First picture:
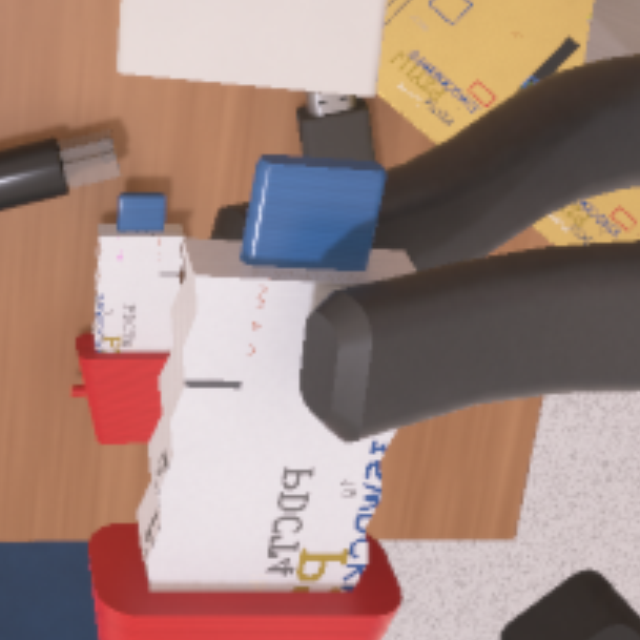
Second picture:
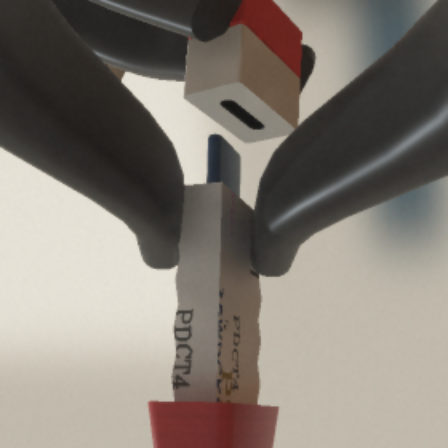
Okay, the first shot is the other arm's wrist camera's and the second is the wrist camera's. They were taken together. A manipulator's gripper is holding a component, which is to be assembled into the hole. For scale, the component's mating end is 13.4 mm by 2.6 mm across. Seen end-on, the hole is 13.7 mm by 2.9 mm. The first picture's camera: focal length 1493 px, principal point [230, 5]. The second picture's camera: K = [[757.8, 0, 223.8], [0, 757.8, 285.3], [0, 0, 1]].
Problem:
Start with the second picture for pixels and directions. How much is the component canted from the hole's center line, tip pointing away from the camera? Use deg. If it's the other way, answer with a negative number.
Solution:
-4
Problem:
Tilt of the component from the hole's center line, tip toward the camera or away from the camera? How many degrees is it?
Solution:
toward, 4 degrees
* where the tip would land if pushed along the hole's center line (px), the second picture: [228, 95]
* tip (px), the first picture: [323, 162]
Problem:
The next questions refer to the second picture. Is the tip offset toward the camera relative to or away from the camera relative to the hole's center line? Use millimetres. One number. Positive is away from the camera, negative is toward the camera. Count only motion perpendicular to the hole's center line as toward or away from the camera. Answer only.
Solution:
-7.9
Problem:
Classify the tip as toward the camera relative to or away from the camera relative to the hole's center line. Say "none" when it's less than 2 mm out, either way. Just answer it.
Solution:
toward
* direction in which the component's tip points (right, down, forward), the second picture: [0.02, -0.98, 0.17]
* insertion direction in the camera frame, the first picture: [0.08, -0.95, -0.29]
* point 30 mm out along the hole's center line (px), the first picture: [222, 339]
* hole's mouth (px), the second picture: [243, 115]
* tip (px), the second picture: [225, 146]
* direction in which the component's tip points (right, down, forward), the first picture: [0.16, -0.95, -0.29]
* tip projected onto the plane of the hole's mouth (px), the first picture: [334, 63]
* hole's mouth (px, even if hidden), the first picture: [247, 61]
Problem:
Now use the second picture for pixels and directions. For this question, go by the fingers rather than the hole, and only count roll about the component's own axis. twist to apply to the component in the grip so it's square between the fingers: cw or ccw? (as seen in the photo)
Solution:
cw
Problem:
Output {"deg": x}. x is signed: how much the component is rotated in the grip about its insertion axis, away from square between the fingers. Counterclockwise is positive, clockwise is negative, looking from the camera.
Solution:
{"deg": 21}
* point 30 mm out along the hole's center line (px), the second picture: [234, 258]
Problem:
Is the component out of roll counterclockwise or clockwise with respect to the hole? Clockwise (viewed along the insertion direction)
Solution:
clockwise
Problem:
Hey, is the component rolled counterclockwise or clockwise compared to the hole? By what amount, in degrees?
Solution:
clockwise, 13 degrees
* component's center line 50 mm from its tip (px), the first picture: [242, 584]
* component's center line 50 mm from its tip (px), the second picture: [218, 416]
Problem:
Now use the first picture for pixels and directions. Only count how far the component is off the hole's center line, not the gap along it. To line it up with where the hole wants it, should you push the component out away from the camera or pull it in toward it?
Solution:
Pull in
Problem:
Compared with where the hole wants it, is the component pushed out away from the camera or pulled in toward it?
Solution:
Pushed out
